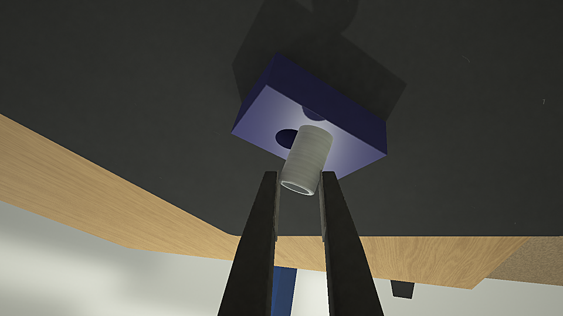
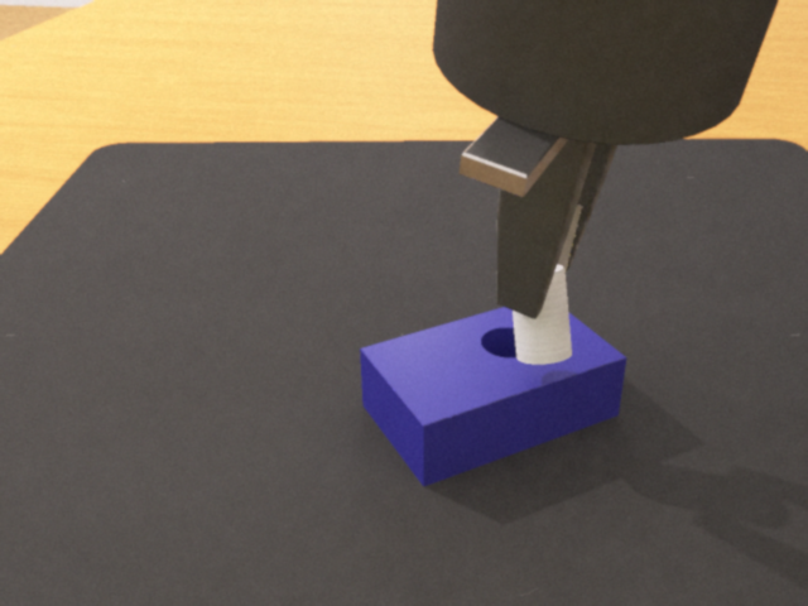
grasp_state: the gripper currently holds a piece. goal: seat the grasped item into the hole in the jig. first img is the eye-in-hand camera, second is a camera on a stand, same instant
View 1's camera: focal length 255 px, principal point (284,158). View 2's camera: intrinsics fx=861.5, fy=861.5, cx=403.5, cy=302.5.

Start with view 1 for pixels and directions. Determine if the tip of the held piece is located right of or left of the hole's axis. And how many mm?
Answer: 12.5 mm right
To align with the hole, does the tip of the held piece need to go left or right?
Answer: Left
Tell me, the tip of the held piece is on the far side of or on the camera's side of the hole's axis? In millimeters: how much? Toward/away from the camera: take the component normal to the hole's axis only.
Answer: 20.2 mm to the camera's side
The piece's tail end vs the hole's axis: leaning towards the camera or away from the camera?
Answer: Away
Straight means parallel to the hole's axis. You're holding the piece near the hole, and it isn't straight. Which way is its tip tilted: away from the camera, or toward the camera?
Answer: toward
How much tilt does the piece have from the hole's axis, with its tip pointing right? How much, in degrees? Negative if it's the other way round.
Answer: 11
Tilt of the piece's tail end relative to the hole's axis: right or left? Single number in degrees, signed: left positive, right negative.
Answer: 11
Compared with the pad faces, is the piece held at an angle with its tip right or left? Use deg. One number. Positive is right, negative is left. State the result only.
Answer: 21
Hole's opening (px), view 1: (291,139)
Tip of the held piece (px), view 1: (316,134)
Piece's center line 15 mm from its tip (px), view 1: (305,161)
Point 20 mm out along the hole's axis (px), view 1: (285,168)
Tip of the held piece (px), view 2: (544,355)
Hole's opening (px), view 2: (508,342)
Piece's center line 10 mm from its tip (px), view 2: (541,326)
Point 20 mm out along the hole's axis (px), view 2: (511,294)
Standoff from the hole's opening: 9.3 mm
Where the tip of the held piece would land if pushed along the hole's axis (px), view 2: (542,378)
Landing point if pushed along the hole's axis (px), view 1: (318,120)
